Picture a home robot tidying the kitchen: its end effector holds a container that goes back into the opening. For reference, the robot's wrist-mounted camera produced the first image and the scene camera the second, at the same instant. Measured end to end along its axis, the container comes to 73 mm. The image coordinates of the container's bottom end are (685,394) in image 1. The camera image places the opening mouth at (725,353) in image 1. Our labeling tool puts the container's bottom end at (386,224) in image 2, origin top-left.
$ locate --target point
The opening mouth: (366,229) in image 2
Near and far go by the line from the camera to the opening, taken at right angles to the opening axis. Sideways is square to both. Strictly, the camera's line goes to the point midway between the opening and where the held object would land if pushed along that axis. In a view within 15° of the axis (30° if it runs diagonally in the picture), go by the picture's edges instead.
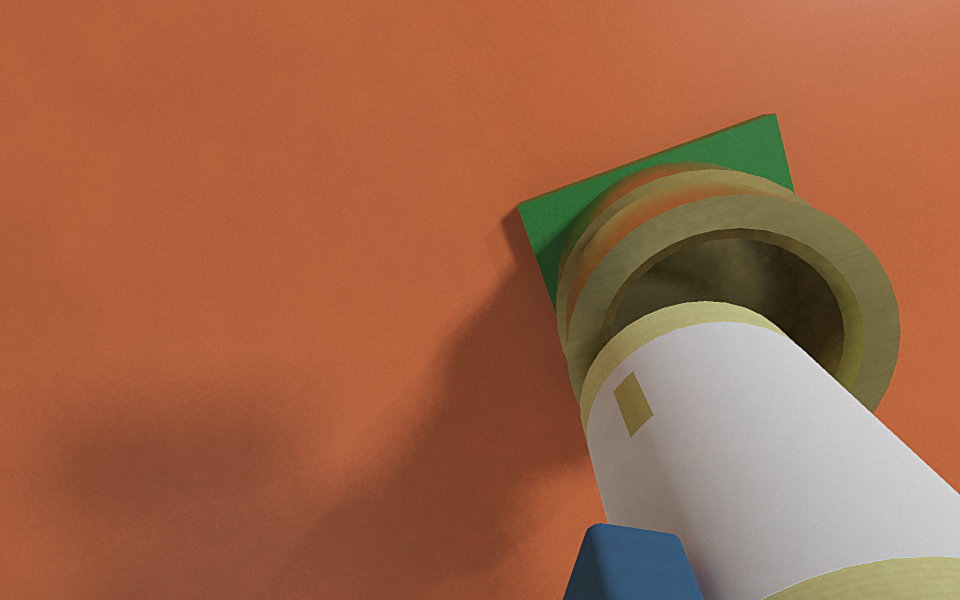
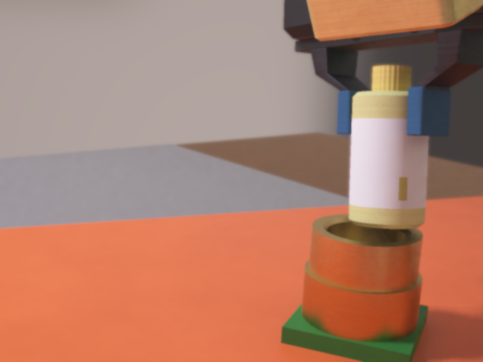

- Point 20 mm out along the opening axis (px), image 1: (767,411)
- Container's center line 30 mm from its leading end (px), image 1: (768,535)
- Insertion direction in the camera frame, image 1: [0.14, -0.30, 0.95]
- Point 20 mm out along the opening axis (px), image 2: (370,187)
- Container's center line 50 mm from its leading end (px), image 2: (390,117)
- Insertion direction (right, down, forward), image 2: [-0.05, 0.97, 0.23]
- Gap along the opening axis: 3 mm
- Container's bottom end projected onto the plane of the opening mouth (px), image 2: (385,229)
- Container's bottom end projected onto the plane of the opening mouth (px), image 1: (682,387)
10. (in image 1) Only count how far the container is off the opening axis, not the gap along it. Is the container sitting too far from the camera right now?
Yes
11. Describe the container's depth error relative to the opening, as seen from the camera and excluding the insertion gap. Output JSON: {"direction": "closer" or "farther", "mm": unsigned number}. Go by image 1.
{"direction": "farther", "mm": 2}
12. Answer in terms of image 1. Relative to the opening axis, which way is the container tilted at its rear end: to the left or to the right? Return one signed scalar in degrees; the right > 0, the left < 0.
+3.1
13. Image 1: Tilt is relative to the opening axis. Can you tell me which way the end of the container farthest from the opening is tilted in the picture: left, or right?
Right
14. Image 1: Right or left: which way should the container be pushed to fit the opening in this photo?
It should be pushed to the right.
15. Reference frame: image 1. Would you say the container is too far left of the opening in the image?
Yes
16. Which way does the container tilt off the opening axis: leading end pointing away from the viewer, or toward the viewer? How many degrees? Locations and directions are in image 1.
Toward, 8.8°
